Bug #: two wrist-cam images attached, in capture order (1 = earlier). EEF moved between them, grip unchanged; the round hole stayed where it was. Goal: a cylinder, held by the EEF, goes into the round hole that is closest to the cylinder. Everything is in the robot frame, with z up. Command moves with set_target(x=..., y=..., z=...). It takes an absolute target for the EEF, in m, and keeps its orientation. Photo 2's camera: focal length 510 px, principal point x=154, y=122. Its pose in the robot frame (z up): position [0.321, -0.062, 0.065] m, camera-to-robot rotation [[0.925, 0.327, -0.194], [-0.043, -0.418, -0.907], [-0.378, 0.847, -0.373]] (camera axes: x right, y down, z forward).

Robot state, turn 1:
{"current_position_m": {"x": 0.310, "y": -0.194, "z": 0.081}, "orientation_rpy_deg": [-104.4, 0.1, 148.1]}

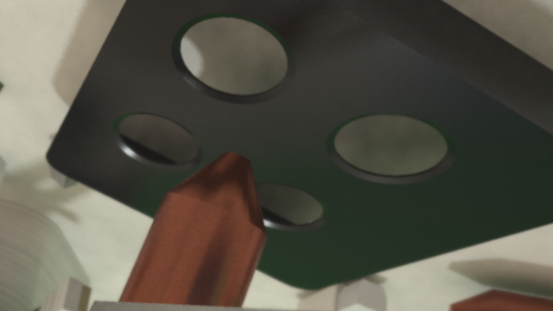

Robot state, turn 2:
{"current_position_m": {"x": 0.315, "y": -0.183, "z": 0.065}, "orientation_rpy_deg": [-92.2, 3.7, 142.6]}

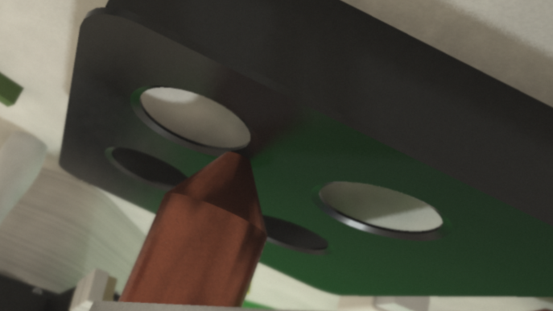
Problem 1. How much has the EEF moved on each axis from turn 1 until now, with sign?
{"x": 0.005, "y": 0.011, "z": -0.016}
